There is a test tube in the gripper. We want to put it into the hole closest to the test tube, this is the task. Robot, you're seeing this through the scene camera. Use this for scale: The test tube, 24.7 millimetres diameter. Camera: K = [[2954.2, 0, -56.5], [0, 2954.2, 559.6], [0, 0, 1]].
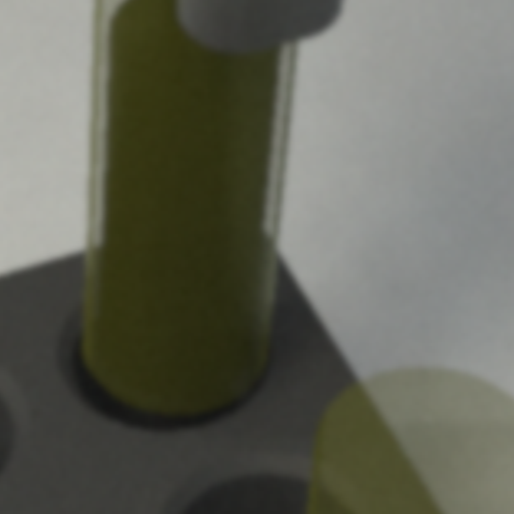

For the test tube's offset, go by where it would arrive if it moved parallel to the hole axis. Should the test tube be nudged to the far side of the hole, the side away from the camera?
Yes

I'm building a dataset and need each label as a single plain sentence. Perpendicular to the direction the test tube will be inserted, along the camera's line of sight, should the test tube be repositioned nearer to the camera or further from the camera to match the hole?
It should be repositioned further from the camera.

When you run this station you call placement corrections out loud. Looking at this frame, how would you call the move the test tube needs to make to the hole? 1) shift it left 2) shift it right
1

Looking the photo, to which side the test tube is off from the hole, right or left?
Right

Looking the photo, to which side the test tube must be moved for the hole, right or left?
Left
